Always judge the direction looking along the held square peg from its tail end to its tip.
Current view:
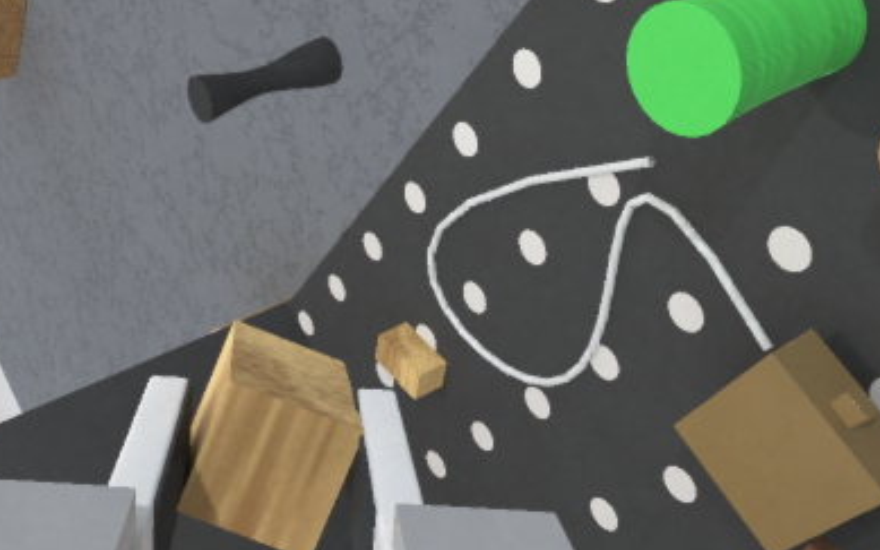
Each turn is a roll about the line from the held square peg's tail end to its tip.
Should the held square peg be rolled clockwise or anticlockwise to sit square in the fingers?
Anticlockwise
